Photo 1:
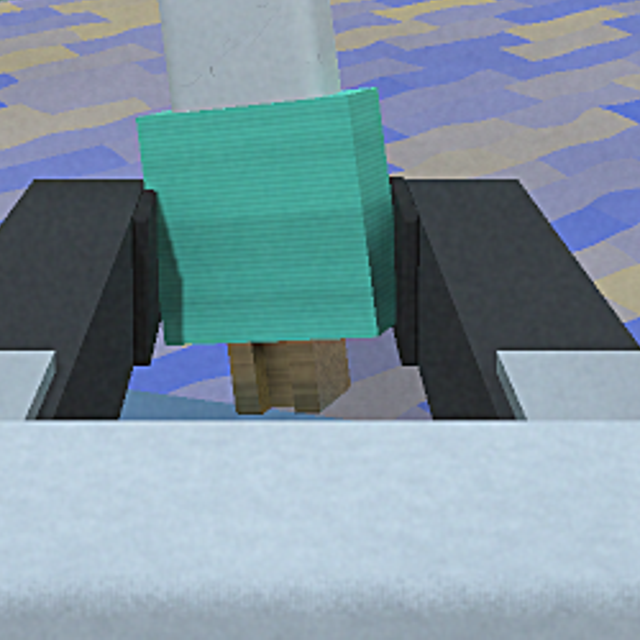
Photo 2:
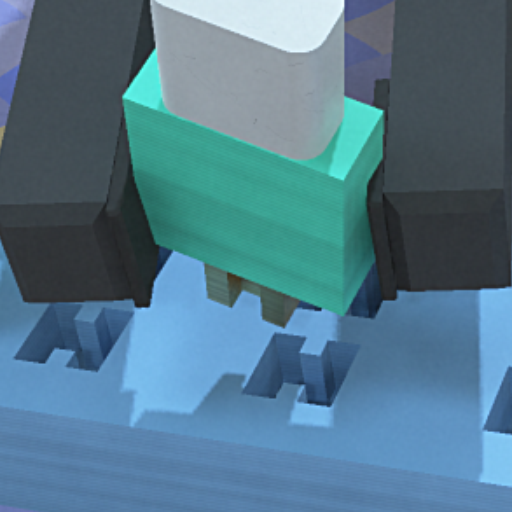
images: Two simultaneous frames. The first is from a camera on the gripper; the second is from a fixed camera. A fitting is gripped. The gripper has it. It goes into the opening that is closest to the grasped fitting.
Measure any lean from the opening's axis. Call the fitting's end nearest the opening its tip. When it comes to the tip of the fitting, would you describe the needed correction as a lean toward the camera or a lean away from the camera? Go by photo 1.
Away
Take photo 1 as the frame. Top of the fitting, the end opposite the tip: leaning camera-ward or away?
Away
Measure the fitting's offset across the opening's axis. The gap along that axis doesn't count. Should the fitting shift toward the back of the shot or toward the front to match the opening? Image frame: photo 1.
Toward the back
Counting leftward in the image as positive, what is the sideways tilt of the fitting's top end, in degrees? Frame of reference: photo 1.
7.5°
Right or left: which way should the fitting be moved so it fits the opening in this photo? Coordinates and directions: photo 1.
left
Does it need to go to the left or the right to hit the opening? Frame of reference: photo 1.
left
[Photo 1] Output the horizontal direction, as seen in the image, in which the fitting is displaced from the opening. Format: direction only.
right
